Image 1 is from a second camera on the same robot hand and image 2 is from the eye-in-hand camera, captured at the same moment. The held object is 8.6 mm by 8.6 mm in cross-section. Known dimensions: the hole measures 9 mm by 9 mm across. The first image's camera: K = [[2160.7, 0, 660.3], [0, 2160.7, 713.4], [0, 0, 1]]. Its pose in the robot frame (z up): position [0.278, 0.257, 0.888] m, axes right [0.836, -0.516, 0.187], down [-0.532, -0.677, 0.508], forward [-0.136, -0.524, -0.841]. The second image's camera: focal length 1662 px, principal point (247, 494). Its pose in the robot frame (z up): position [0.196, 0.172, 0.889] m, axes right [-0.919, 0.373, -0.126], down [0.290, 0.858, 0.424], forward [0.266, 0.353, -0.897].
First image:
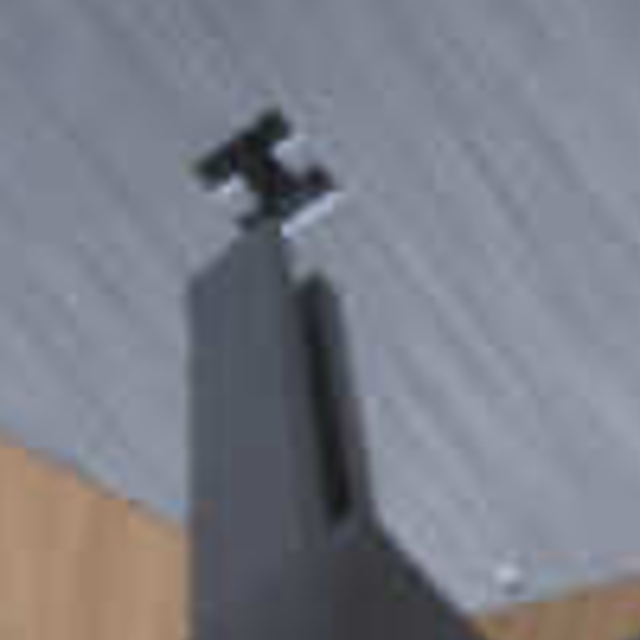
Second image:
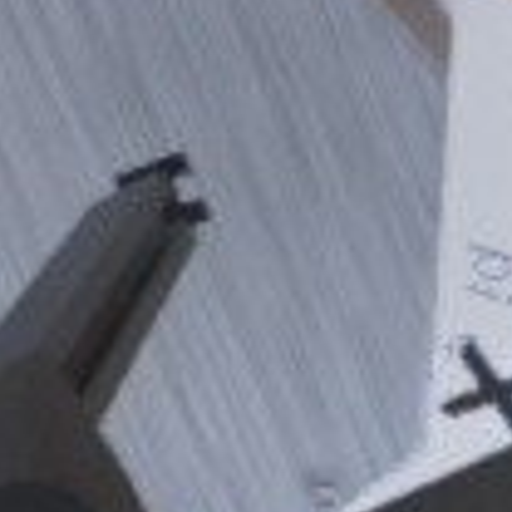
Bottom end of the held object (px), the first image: (263, 287)
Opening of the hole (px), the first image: (267, 179)
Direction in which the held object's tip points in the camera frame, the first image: [-0.19, -0.51, 0.84]
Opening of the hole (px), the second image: (161, 198)
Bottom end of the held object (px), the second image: (145, 221)
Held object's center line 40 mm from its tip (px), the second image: (61, 350)
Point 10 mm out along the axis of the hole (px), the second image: (146, 221)
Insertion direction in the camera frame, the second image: [0.13, -0.42, 0.90]
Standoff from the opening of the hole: 19.4 mm
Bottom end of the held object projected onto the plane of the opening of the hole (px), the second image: (175, 176)
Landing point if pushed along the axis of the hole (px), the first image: (256, 212)

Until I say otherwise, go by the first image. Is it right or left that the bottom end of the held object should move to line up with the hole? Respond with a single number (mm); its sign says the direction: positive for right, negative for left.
1.2

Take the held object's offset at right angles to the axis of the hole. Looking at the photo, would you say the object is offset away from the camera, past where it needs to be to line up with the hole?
Yes

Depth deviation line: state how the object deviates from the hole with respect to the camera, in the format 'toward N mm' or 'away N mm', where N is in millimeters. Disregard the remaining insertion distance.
away 2.9 mm

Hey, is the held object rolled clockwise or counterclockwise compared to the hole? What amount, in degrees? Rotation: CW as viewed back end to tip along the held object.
Counterclockwise, 6°

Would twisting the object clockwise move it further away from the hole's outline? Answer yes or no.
No
